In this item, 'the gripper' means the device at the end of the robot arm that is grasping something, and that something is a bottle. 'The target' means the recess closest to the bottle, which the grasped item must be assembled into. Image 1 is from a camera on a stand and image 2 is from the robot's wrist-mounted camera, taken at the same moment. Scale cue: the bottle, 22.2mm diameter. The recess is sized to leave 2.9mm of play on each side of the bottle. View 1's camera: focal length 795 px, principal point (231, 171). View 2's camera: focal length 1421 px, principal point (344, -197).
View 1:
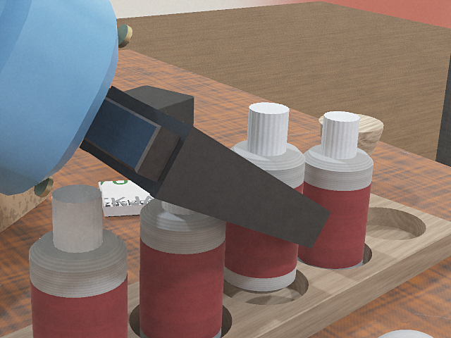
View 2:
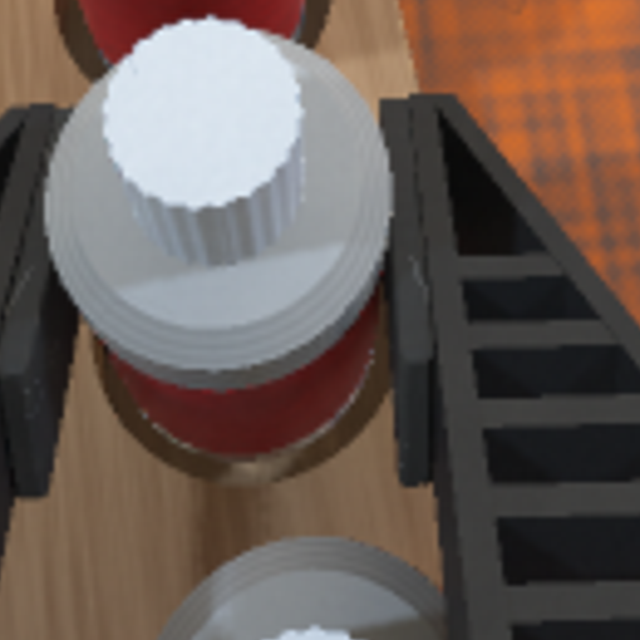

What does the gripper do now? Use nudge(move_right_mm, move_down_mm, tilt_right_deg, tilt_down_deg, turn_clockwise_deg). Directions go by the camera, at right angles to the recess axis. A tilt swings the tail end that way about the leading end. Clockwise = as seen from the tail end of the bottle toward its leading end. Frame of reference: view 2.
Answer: nudge(-0.1, -1.6, 0, 0, 0)
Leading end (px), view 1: (257, 278)
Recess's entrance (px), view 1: (261, 281)
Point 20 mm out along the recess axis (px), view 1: (265, 220)
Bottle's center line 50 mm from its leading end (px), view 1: (268, 117)
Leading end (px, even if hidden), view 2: (248, 327)
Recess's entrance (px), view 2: (248, 311)
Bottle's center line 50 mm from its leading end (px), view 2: (206, 126)
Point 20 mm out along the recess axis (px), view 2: (235, 249)
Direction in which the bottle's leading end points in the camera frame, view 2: [-0.01, 0.54, 0.84]
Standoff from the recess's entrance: 1.4 mm
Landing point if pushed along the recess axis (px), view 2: (249, 330)
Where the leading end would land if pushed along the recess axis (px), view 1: (257, 282)
